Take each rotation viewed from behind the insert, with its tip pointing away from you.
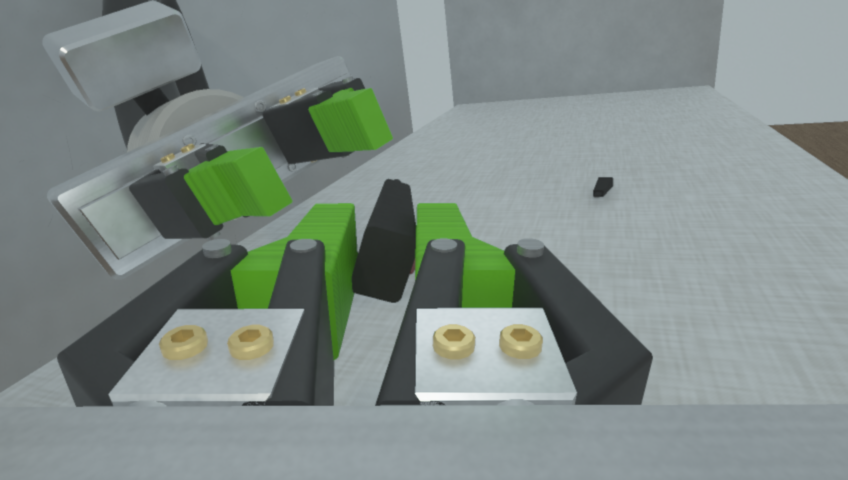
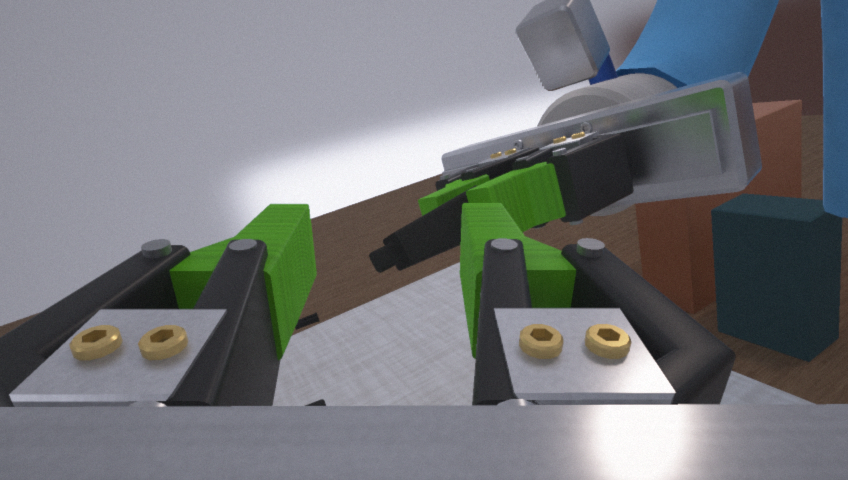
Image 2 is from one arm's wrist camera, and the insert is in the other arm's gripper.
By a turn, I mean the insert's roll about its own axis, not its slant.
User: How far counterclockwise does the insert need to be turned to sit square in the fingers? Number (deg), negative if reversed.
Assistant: 17
